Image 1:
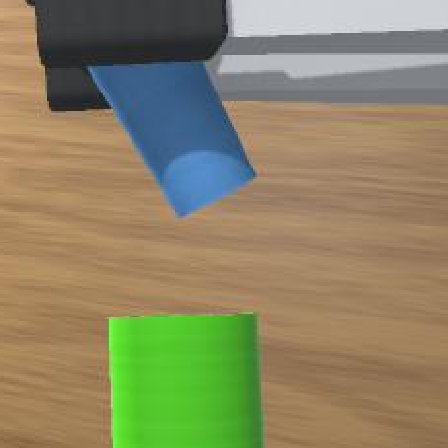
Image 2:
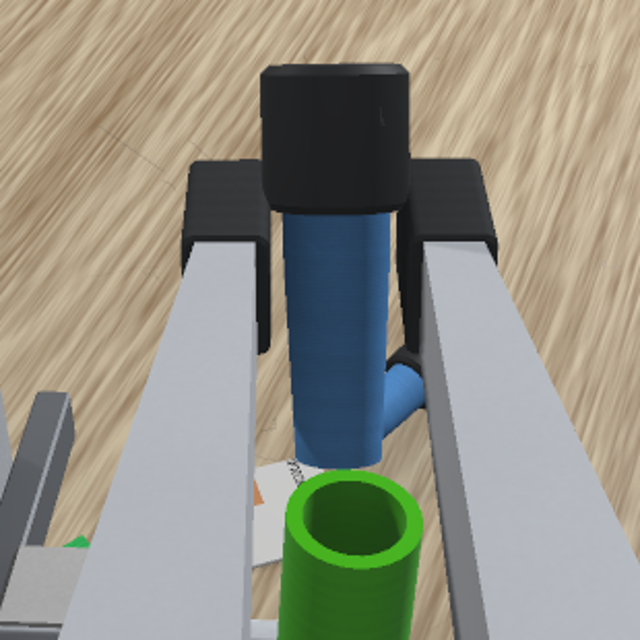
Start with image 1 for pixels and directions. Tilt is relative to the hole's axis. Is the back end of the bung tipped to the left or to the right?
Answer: left
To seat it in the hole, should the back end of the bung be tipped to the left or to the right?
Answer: right
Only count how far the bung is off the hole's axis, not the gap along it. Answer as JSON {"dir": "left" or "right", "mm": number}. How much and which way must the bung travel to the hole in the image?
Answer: {"dir": "left", "mm": 4.5}
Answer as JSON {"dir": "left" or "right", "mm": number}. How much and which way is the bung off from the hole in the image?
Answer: {"dir": "right", "mm": 4.5}
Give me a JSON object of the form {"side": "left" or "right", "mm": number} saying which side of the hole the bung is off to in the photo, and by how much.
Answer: {"side": "right", "mm": 4.5}
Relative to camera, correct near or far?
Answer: Far
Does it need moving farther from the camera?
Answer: Yes.
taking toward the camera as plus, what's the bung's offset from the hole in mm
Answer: +2.2 mm
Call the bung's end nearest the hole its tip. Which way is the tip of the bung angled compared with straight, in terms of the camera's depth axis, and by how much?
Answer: Away from the camera, 7.6°
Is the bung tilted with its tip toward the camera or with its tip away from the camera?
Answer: It's tilted 7.6° with its tip away from the camera.
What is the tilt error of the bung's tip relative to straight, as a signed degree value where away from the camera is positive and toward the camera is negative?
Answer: +7.6°
